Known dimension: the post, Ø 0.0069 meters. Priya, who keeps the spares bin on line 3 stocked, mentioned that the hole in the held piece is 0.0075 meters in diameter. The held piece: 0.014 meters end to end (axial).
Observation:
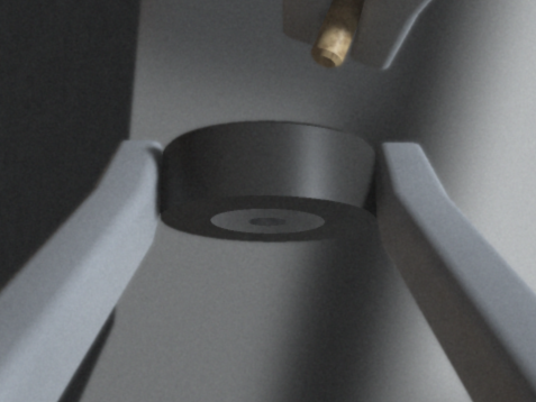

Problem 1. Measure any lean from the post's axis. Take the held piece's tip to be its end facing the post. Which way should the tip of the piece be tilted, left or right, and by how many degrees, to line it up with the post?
Right, 21.6 degrees
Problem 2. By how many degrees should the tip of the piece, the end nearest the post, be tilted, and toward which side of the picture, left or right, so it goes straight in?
21.6° to the right
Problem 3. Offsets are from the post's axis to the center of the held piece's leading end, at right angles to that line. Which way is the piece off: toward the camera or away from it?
Toward the camera, 1.9 mm.
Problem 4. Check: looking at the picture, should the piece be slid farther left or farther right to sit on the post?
Farther right
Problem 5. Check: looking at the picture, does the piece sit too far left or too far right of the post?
Too far left
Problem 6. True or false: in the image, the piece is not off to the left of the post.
False
